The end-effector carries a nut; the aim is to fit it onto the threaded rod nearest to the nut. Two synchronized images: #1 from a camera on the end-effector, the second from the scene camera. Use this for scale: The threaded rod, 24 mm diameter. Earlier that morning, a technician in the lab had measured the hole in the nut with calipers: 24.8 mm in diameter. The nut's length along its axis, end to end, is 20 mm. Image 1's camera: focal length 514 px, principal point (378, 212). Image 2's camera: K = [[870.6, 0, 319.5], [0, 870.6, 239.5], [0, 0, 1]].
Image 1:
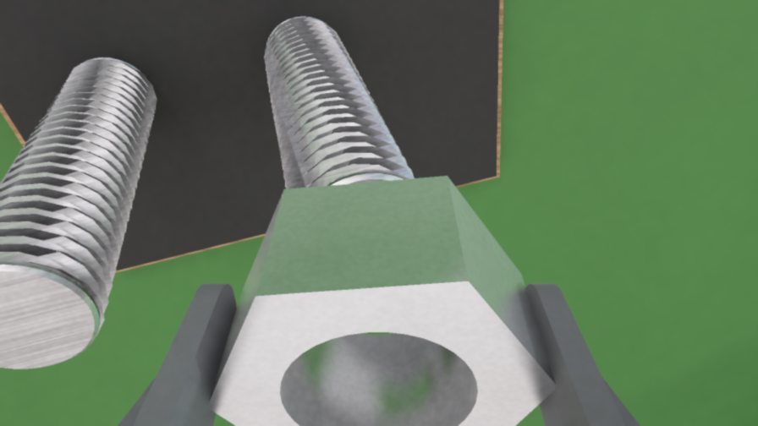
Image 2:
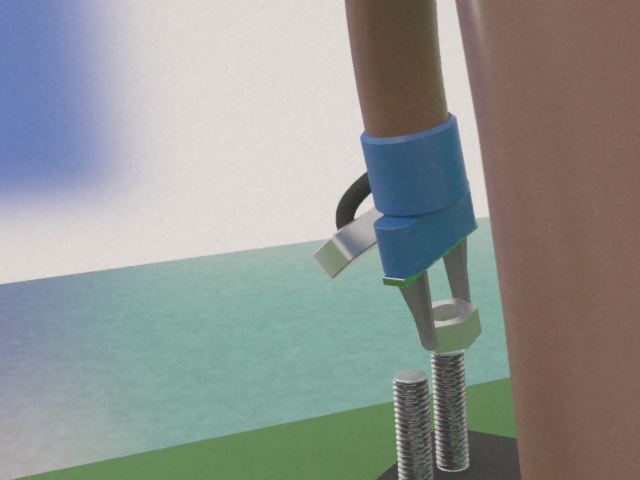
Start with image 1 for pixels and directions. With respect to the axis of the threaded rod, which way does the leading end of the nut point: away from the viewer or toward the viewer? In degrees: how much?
3° away
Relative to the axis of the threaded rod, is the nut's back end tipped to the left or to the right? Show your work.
Leading end at (378, 283)
20 mm back along its center line: (378, 394)
If it were straight, that would be at (415, 390)
The difference has a component of 35.6 px to the left
At about 7.9 px/mm, that's 35.6 / 7.9 = 4.5 mm
Its back end leans asin(4.5 / 20) = 13° that way, so its leading end points to the right
Final answer: Left
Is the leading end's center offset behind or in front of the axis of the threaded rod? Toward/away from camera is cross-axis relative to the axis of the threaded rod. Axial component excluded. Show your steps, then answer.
Image 1: leading end at (378, 283), threaded rod at (366, 234)
Image 2: leading end at (450, 337), threaded rod at (447, 349)
Let g be the gap along the axis, d the offset away from image 1's camera, and s the offset to the right in image 1
s ≈ -0.6 mm
In image 1 it looks 7.9 mm out along the axis: 0.65 g + 0.76 d = 7.9
In image 2 it looks 7.7 mm out along the axis: 0.95 g - 0.11 d + 0.3 s = 7.7
Solving: g = 8.6 mm, d = 3.0 mm
Final answer: Behind
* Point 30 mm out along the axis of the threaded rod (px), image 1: (418, 385)
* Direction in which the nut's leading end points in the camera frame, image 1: [0.00, -0.60, 0.80]
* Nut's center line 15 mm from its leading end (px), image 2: (446, 319)
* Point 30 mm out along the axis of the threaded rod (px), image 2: (445, 308)
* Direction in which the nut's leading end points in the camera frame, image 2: [0.22, 0.91, 0.35]
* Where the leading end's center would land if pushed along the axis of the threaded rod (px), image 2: (451, 349)
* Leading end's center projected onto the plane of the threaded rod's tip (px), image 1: (367, 248)
